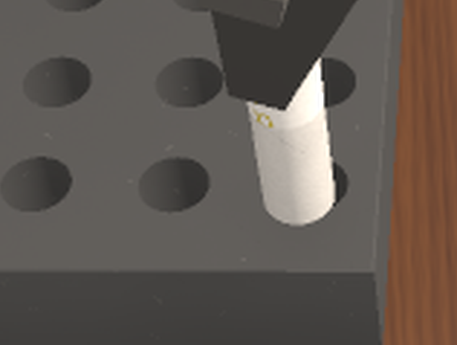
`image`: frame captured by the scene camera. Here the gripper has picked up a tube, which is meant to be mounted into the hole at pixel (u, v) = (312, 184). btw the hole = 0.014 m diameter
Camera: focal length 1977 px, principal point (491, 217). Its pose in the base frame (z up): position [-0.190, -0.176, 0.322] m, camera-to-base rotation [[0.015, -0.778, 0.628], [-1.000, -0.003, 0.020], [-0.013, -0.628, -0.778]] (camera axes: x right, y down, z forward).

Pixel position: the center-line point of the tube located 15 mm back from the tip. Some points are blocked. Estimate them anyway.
(292, 147)

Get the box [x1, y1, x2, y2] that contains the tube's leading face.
[267, 175, 331, 224]

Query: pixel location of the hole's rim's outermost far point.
(308, 158)

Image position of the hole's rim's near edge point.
(316, 212)

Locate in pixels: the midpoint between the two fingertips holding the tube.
(276, 44)

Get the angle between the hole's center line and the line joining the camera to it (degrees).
40

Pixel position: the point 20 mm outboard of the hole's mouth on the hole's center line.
(303, 116)

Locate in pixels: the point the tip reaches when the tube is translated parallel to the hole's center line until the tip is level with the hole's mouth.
(302, 222)

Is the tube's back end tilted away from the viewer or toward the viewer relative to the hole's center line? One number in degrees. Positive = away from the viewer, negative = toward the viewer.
0

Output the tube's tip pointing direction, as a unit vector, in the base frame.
[0.00, 0.00, -1.00]

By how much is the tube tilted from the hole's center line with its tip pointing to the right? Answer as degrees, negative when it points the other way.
0

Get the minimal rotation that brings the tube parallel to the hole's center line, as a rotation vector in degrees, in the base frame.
[0, 0, 0]

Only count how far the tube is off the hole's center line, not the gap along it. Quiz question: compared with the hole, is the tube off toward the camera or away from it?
Toward it

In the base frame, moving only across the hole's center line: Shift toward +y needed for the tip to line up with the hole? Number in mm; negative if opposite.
-1

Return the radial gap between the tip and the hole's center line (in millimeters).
9
